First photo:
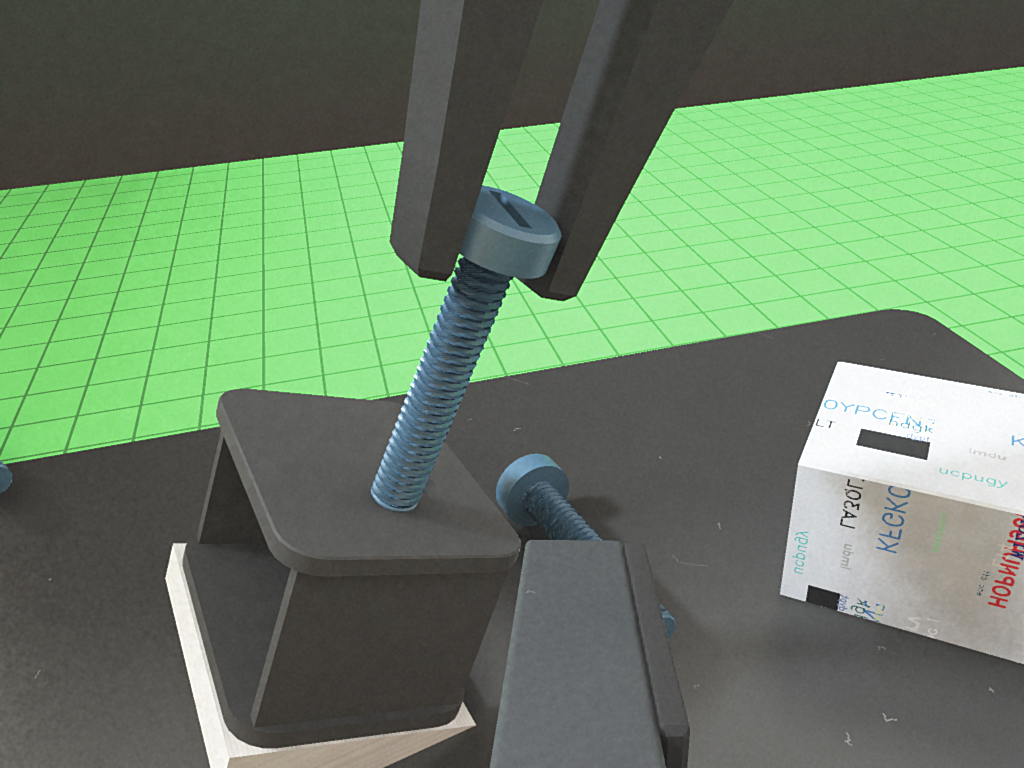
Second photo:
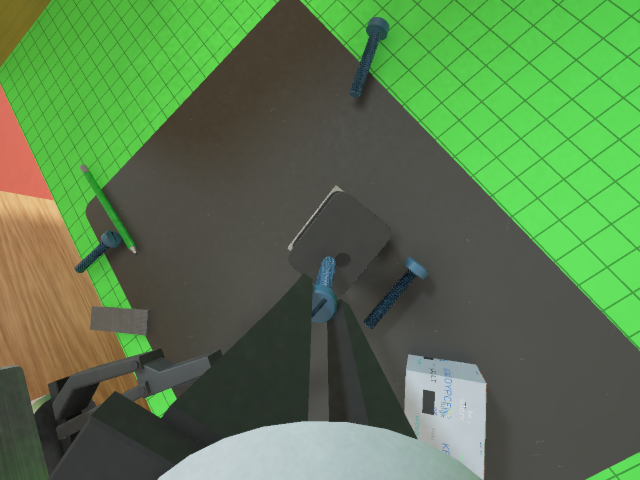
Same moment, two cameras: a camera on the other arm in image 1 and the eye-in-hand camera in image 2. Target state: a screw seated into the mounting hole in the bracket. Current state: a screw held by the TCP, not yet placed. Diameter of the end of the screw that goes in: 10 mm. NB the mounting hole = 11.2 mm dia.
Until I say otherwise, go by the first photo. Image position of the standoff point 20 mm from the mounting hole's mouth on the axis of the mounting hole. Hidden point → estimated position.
(437, 396)
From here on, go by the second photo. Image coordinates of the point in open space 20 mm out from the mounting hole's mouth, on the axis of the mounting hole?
(345, 267)
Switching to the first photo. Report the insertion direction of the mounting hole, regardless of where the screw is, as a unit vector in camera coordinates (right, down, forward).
[-0.31, 0.89, 0.33]
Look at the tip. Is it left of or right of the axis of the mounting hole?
left
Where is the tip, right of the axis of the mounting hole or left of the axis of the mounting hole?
left
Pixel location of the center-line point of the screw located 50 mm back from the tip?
(482, 278)
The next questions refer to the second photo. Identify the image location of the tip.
(329, 262)
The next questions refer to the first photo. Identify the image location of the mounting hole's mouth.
(410, 482)
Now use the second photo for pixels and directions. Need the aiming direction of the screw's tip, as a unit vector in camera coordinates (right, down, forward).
[0.12, -0.29, 0.95]
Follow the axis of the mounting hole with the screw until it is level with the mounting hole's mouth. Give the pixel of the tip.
(328, 262)
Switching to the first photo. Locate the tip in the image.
(394, 496)
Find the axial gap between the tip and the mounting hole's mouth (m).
0.001 m
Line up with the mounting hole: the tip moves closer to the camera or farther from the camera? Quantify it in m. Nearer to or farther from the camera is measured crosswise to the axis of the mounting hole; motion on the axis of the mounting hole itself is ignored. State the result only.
farther, 0.010 m
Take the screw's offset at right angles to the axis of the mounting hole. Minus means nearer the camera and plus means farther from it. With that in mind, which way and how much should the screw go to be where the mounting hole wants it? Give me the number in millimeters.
+10 mm
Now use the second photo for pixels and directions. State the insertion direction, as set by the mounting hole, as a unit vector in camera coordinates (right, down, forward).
[-0.01, -0.18, 0.98]
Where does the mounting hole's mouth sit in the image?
(342, 260)
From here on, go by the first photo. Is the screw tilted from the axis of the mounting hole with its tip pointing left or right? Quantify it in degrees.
left, 3.7°
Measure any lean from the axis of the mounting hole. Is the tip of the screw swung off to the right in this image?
No.
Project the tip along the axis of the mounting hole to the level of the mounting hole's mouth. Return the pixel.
(393, 500)
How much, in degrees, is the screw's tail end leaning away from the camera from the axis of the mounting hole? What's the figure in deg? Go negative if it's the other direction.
-9.3
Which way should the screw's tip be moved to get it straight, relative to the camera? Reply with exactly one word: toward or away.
toward
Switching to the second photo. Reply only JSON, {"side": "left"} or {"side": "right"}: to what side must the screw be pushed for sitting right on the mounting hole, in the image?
{"side": "right"}
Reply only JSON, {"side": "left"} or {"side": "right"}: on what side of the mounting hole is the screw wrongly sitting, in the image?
{"side": "left"}
